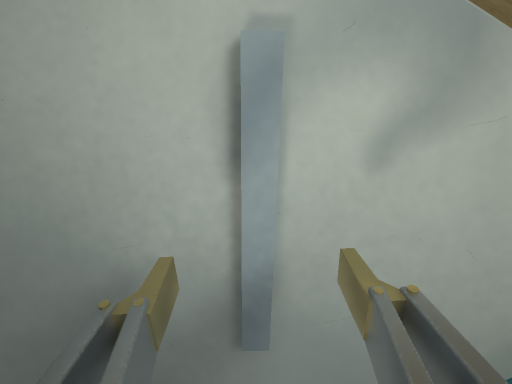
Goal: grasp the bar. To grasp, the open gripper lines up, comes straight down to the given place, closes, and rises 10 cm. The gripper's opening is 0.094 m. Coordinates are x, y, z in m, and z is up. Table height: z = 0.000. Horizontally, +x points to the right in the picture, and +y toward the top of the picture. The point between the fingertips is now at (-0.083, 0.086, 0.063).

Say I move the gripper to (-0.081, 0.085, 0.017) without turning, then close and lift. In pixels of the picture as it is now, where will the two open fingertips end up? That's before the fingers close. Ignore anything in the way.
(195, 233) and (322, 227)

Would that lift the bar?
No.
